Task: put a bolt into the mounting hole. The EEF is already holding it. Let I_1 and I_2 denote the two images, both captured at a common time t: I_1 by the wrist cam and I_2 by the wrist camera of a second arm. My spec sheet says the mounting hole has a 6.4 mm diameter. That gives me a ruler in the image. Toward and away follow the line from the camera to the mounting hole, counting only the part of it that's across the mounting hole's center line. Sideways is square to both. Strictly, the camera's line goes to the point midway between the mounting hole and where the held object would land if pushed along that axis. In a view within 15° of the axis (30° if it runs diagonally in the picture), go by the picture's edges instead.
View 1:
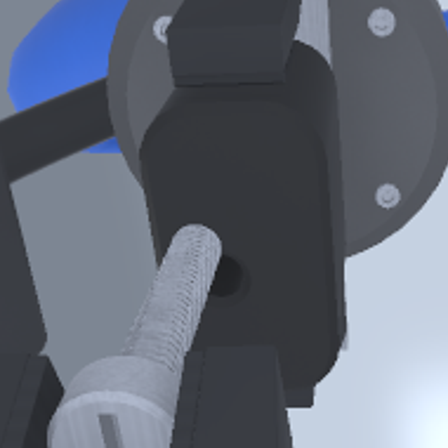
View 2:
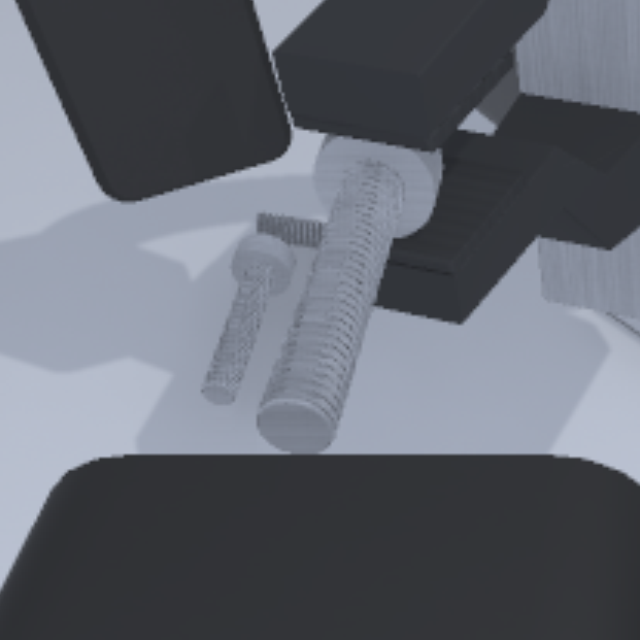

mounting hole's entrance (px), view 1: [218, 279]
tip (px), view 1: [197, 246]
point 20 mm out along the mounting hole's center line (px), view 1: [193, 357]
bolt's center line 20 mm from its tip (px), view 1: [164, 330]
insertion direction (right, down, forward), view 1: [-0.01, -0.50, 0.87]
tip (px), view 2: [294, 429]
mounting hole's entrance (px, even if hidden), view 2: [399, 528]
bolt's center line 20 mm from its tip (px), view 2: [345, 274]
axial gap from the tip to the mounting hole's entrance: 1.06 cm
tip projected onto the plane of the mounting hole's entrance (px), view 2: [261, 530]
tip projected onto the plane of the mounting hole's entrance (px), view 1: [211, 211]
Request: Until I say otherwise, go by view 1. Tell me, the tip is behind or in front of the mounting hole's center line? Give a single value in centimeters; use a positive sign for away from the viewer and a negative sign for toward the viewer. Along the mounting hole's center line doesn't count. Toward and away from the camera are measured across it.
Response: -0.89
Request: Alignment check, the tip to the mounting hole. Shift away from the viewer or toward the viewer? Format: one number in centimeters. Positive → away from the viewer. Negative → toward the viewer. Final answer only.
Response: 0.89
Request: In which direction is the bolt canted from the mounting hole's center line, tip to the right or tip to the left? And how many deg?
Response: 0°
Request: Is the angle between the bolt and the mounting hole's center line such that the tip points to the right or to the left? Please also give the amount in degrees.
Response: 0°
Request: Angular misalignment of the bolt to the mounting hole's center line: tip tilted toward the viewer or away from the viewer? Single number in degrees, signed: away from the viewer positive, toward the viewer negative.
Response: 0
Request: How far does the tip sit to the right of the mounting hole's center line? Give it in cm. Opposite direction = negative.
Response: -0.38
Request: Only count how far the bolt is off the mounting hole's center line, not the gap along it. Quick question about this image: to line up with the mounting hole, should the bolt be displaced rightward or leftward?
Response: It should be displaced rightward.
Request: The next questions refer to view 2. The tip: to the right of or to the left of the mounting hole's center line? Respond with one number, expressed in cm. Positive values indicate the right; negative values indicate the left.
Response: -0.89
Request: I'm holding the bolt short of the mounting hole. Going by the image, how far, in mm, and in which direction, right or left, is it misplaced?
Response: 8.9 mm, left
